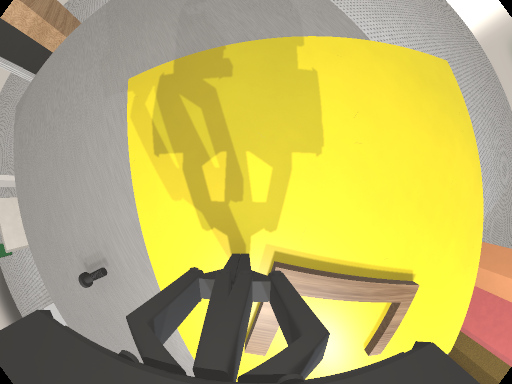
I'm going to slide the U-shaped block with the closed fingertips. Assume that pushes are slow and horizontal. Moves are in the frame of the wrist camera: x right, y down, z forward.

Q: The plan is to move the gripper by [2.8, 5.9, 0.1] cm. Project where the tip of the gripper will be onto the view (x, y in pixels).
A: [279, 326]

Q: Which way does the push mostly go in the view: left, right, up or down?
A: down

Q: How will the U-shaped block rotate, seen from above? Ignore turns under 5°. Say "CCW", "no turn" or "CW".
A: CCW
